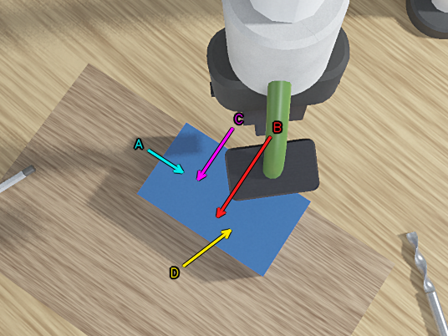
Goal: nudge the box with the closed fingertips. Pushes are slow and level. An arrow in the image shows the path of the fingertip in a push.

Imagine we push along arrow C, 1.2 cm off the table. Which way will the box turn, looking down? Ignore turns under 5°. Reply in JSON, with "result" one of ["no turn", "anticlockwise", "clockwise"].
{"result": "anticlockwise"}
